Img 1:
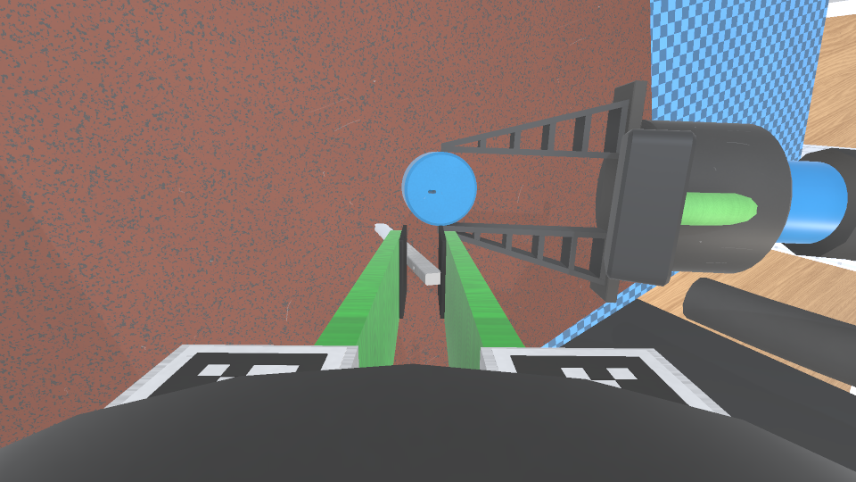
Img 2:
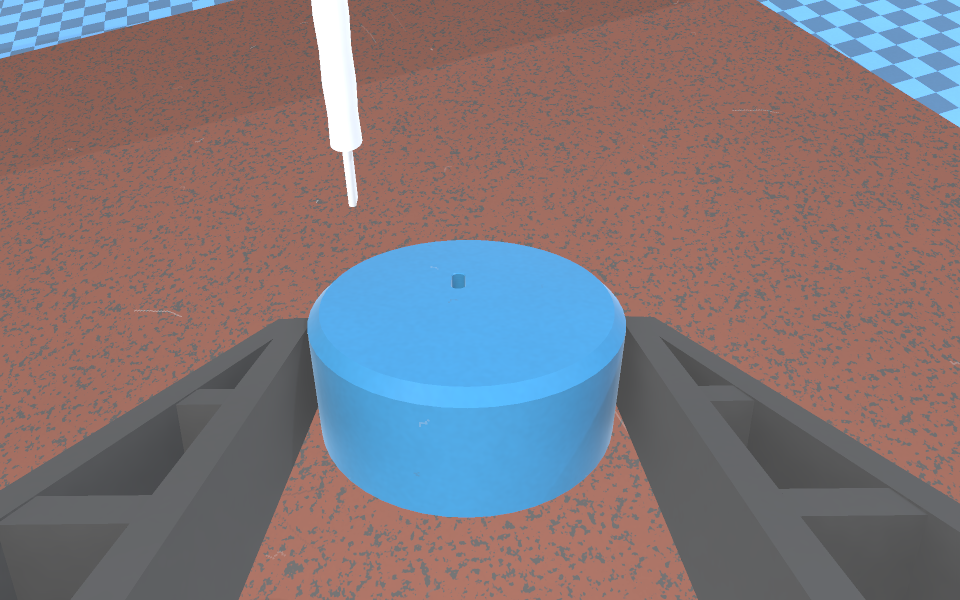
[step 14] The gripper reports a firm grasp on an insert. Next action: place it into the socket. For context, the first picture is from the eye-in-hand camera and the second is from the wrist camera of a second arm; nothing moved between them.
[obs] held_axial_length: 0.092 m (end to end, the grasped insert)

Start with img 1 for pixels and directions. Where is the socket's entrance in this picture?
(432, 191)
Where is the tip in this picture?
(378, 224)
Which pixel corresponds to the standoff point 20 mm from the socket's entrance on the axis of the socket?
(439, 196)
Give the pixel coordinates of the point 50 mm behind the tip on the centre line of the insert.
(401, 247)
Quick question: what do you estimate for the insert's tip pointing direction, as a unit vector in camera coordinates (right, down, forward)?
[-0.29, -0.21, 0.93]
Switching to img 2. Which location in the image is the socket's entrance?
(458, 280)
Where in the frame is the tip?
(353, 201)
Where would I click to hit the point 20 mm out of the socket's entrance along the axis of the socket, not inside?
(456, 118)
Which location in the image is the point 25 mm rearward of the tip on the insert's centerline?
(334, 39)
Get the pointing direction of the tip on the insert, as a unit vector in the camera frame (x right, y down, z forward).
[-0.01, 0.79, 0.61]
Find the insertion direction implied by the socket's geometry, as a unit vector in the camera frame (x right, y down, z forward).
[-0.01, 0.87, 0.49]
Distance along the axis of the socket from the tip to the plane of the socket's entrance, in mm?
0.4 mm
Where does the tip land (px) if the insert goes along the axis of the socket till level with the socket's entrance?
(353, 204)
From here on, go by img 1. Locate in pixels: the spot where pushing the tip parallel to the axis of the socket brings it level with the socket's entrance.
(378, 224)
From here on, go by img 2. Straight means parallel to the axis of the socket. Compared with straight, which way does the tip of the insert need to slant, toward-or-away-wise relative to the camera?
Toward the camera
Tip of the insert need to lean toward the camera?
Yes
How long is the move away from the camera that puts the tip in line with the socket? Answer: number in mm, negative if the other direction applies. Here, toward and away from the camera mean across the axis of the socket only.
-28.3
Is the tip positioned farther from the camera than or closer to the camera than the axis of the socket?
Farther
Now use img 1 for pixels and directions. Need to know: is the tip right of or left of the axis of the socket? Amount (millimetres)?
Left, 27.2 mm
